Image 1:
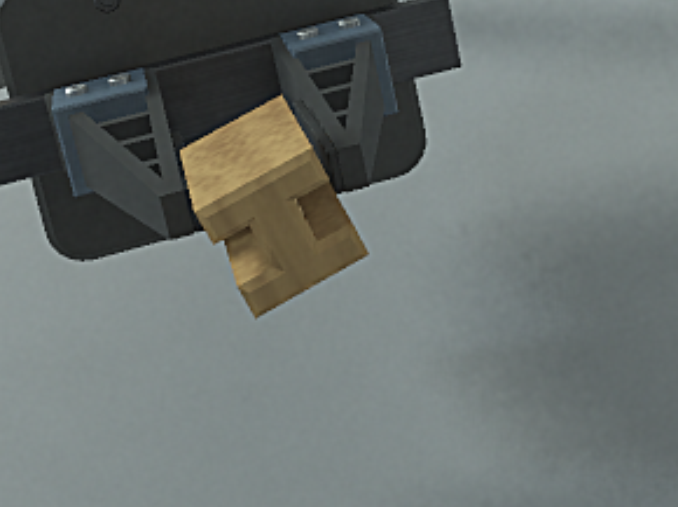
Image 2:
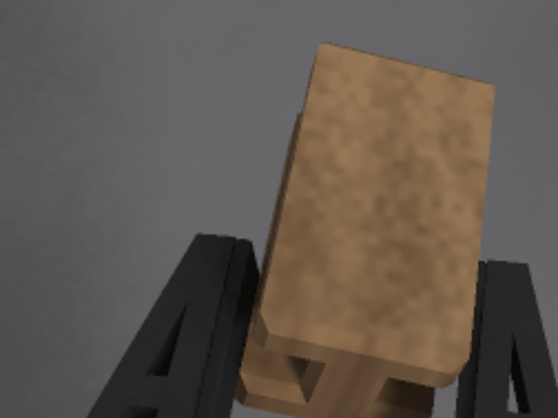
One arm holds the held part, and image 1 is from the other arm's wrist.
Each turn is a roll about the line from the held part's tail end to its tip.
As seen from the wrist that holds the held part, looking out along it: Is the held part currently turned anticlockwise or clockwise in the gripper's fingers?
Clockwise
